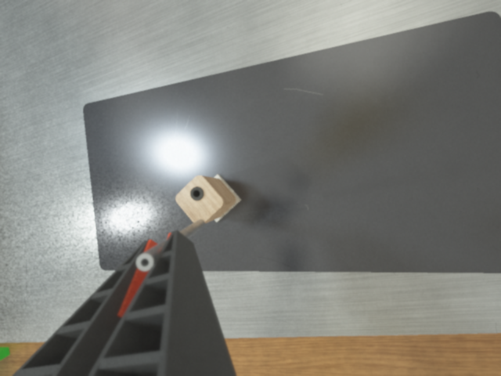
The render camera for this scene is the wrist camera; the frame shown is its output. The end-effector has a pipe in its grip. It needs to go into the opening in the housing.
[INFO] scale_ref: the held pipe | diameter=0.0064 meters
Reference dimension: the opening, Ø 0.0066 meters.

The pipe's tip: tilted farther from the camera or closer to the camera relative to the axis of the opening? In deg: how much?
Farther, 11°

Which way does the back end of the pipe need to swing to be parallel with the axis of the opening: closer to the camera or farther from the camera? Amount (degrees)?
Farther, 11°

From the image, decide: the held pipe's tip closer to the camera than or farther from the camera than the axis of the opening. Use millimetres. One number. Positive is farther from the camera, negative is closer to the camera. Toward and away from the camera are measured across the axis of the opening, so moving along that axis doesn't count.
-5

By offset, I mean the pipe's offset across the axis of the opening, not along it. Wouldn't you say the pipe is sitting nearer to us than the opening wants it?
Yes

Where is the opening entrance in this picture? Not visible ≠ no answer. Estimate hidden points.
(196, 193)

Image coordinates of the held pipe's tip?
(201, 223)

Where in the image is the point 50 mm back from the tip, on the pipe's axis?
(180, 237)

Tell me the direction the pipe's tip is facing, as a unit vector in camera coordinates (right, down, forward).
[-0.02, 0.02, 1.00]

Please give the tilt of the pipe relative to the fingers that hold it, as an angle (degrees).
43°

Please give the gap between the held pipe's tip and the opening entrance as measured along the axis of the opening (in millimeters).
13 mm

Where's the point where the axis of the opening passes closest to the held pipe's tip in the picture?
(189, 194)

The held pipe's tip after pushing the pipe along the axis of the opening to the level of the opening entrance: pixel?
(207, 220)

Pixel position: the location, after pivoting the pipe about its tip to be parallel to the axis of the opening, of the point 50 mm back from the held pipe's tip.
(163, 237)

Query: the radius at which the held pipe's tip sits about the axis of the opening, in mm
25 mm
